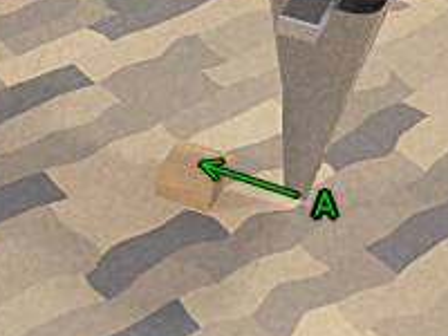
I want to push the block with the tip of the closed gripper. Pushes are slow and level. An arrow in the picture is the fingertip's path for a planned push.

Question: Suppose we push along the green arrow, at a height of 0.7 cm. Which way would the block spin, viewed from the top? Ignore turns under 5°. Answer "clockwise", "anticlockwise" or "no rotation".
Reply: anticlockwise

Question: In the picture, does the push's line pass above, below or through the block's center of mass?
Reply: Above it

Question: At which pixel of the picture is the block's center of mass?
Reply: (193, 175)

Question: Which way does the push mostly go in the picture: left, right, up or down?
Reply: left

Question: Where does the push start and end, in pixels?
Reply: From (296, 194) to (201, 164)
